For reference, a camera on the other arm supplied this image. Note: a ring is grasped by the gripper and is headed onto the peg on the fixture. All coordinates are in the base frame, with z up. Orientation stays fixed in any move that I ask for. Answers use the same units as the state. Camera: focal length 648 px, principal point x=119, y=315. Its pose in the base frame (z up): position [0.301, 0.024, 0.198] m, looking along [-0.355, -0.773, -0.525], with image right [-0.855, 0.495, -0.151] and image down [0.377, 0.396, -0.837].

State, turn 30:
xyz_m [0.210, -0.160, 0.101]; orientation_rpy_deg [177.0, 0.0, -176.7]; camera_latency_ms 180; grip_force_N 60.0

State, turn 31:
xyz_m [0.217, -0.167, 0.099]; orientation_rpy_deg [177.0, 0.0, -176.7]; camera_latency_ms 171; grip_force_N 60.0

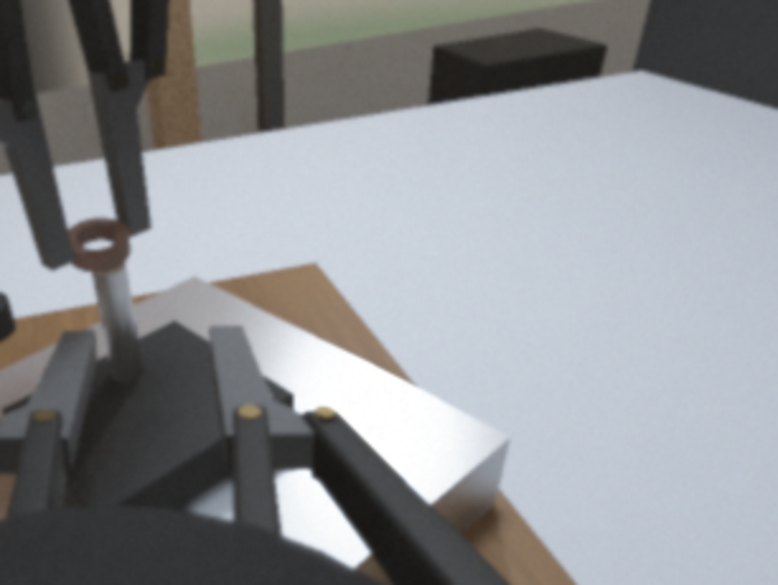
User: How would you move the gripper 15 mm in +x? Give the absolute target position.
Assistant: [0.232, -0.167, 0.099]
